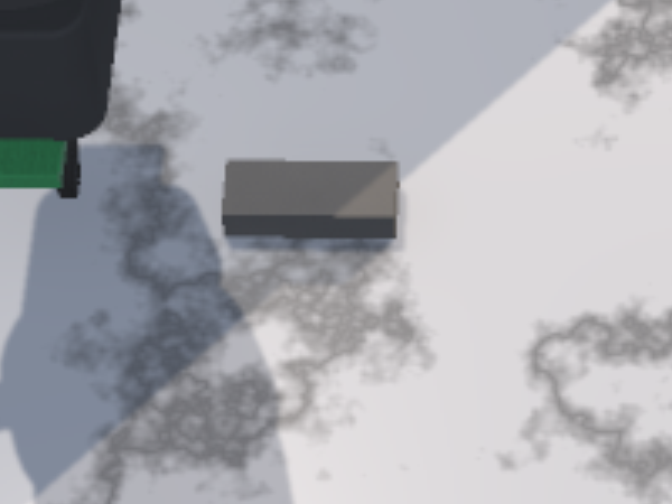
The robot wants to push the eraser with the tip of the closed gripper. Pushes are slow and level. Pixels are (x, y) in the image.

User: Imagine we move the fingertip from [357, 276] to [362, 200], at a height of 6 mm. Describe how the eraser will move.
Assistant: It slides, and turns counterclockwise by about 25° (seen from above).
